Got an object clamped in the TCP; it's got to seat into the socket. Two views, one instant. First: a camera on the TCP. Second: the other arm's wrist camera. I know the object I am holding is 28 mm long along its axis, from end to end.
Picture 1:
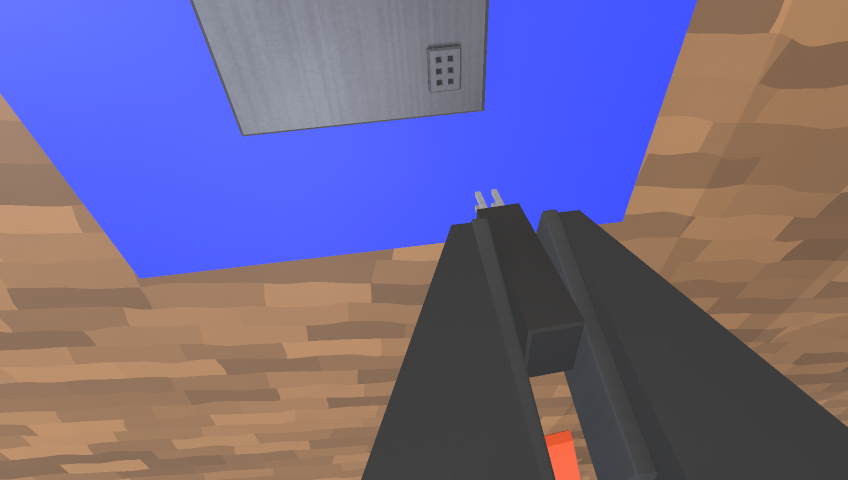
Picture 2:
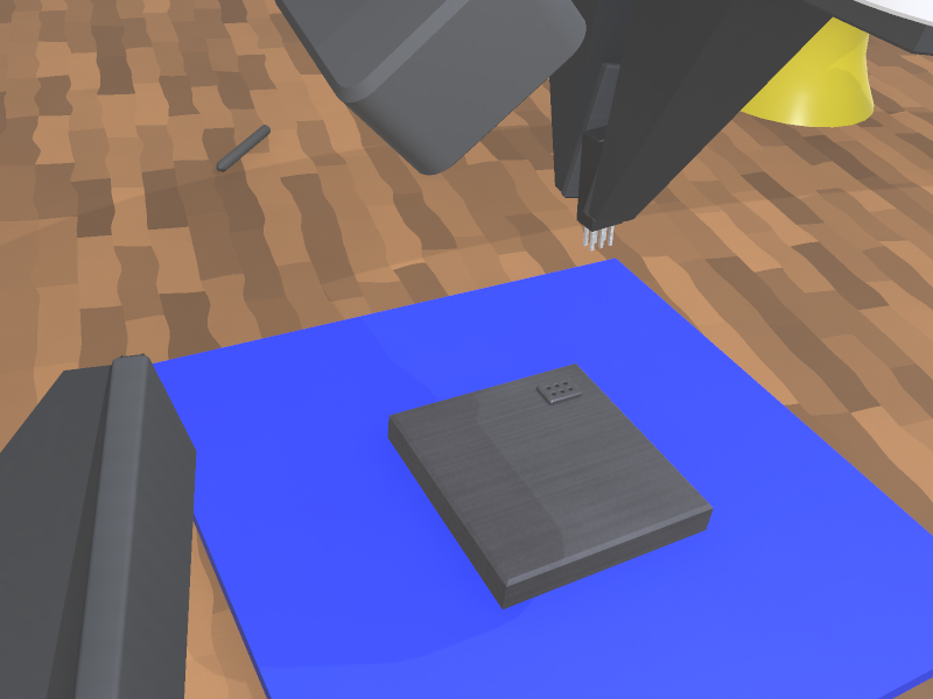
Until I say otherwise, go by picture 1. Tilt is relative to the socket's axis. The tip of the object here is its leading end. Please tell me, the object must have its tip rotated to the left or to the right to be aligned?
To the right.

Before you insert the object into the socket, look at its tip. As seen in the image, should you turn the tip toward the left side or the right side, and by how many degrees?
The right side, 4 degrees

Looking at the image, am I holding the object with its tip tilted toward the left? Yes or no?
Yes

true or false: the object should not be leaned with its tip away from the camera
true

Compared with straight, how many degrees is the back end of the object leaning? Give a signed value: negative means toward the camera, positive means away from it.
-3°

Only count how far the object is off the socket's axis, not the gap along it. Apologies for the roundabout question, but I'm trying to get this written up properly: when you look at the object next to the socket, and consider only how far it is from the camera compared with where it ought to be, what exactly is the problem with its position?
It's too far from the camera

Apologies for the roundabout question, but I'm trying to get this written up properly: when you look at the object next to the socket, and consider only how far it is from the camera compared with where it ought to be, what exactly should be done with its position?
Move it closer to the camera

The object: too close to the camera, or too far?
Too far
